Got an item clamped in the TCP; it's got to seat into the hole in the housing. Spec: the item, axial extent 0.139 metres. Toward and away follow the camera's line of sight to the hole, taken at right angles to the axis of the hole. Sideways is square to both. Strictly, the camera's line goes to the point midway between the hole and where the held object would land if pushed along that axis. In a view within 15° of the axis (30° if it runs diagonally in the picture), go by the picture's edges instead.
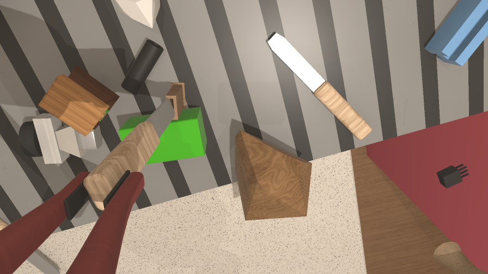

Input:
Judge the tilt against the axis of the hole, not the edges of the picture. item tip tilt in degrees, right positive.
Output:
3

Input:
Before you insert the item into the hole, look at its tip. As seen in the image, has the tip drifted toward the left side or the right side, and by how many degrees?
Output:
The right side, 3 degrees

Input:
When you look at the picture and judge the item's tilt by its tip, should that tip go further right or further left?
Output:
The tip should go further left.

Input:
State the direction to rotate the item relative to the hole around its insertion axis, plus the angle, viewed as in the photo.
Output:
clockwise, 19°

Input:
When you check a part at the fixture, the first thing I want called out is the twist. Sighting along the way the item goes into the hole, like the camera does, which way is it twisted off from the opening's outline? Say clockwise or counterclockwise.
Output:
counterclockwise

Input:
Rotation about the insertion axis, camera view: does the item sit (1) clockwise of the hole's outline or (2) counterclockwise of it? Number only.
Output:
2

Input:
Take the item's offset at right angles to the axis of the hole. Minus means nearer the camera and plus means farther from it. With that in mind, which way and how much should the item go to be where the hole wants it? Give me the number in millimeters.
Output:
+1.4 mm

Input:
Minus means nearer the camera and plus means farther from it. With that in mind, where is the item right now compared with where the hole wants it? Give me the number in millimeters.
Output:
-1.4 mm

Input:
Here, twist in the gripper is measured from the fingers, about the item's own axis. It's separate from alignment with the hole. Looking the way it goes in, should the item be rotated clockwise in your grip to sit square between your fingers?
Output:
Yes

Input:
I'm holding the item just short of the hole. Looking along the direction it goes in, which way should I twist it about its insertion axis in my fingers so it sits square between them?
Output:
Clockwise

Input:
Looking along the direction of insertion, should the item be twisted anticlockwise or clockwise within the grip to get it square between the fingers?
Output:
clockwise
